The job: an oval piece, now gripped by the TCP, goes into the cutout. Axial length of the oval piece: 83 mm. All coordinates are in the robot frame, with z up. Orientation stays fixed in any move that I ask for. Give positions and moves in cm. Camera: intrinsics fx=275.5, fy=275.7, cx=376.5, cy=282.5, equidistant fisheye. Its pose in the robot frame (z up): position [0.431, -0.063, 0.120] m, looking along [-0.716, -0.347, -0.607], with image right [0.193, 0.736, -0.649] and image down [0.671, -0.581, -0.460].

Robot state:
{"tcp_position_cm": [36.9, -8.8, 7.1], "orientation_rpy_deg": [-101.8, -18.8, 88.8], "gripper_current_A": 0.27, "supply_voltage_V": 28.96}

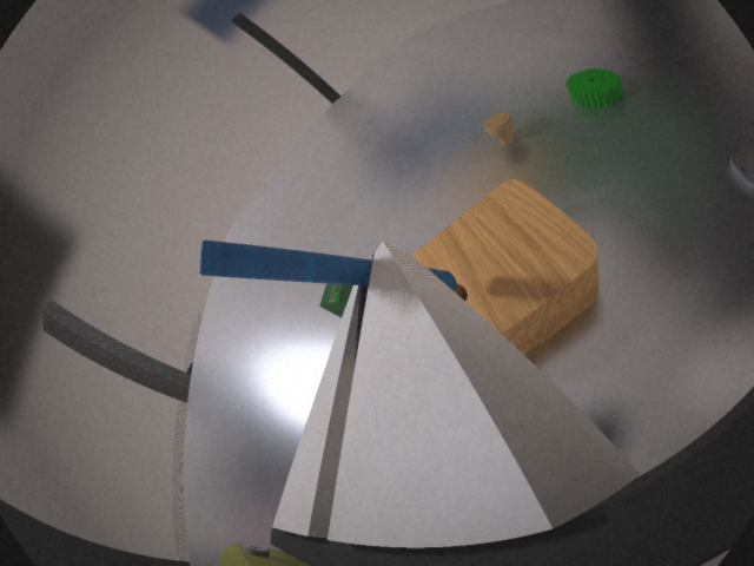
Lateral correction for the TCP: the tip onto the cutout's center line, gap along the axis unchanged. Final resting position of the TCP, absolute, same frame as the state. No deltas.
[36.9, -8.9, 7.1]

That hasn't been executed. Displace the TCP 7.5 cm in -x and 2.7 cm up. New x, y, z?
[29.4, -8.8, 9.8]
